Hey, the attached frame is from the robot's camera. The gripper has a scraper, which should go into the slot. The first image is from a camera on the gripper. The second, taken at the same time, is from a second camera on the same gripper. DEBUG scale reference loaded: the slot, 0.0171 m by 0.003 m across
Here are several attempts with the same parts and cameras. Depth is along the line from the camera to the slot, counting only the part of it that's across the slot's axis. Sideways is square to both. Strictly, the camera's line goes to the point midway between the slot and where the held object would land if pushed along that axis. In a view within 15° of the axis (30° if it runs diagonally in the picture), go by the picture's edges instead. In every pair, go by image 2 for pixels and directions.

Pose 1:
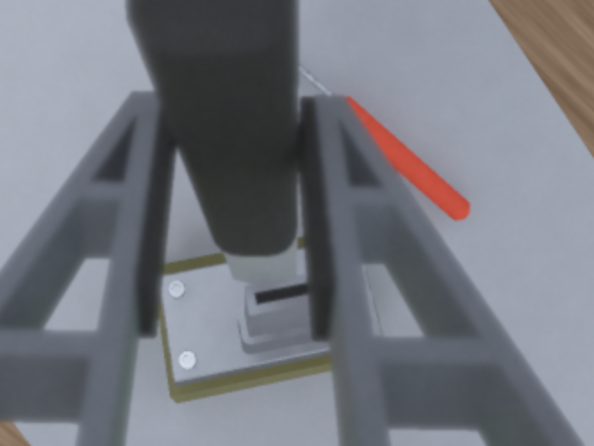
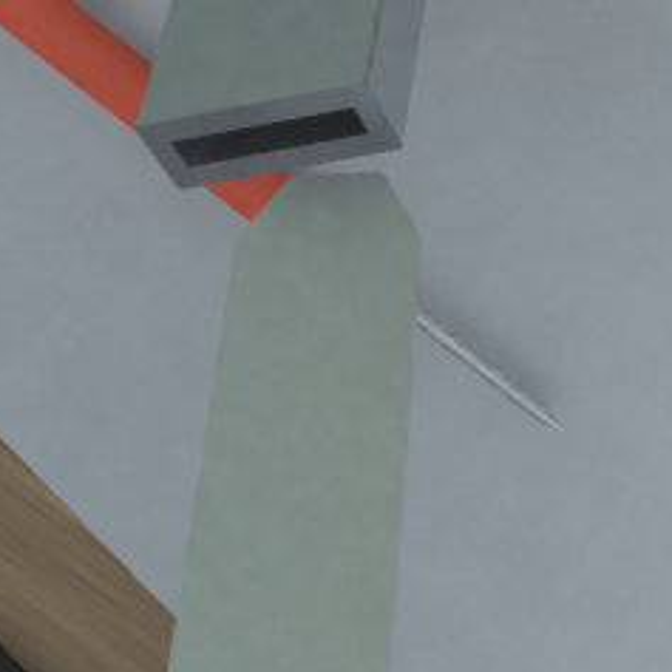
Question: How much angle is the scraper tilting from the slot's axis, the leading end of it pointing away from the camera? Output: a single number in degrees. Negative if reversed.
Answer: +2
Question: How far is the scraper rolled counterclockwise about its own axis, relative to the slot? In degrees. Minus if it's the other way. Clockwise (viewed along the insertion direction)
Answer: -12
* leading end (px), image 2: [337, 176]

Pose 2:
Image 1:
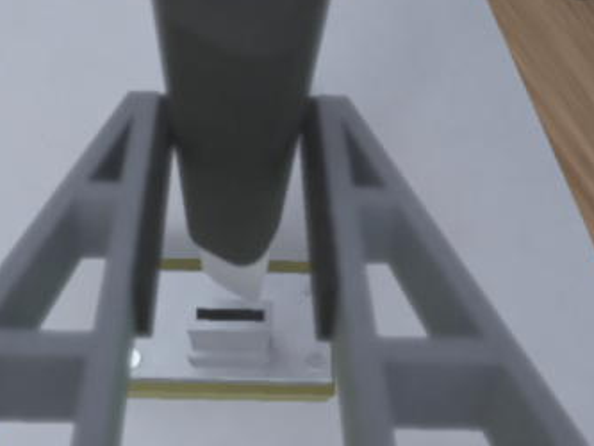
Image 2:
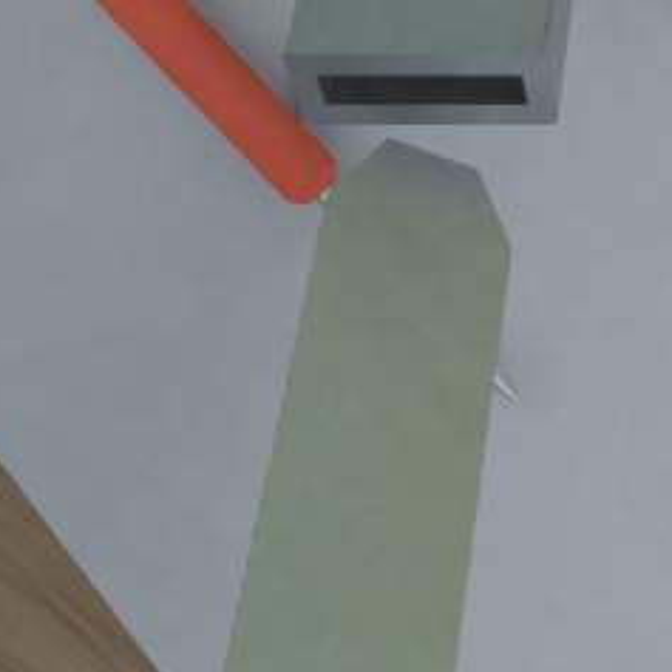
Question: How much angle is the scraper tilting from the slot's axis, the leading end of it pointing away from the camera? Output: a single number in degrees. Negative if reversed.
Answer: 0
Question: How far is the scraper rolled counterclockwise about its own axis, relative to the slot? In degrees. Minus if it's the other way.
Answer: -27
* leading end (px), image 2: [432, 156]
